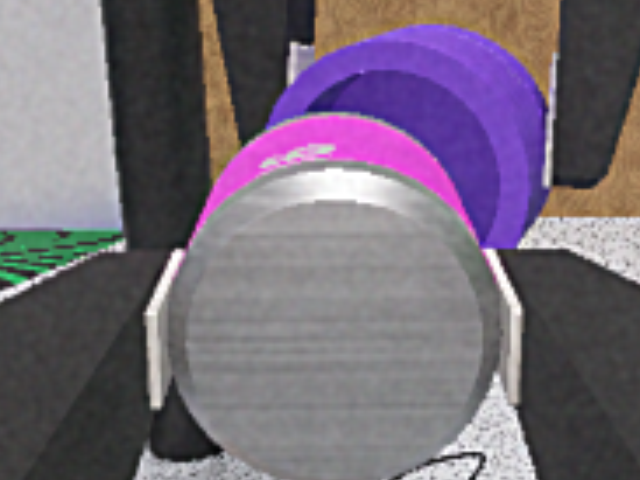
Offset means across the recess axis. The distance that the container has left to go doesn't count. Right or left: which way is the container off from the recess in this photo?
It's off to the right.
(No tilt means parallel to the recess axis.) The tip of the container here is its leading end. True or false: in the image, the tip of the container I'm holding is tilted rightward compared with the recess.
False
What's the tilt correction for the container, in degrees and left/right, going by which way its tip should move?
20° right
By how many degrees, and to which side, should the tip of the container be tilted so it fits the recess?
20° to the right
